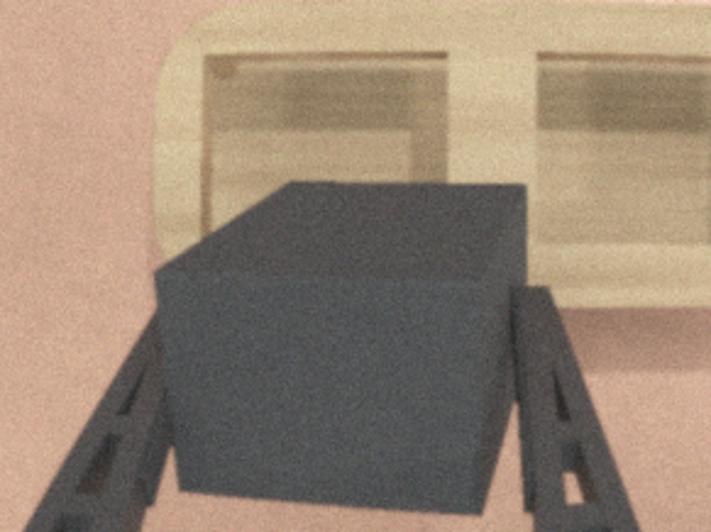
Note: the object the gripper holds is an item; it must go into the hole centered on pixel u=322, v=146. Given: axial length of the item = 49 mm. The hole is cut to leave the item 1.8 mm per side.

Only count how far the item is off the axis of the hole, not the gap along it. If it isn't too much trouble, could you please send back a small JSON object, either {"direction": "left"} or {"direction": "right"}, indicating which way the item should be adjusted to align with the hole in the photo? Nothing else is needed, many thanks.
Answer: {"direction": "left"}

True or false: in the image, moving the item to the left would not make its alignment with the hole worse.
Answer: True

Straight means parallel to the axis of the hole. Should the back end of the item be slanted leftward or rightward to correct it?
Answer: It should be slanted rightward.

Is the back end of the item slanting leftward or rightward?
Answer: It slants leftward.

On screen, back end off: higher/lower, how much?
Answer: Lower, 15°

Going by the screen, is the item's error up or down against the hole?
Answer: The error is down on the screen.

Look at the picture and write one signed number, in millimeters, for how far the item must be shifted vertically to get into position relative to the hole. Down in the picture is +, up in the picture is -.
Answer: -19 mm
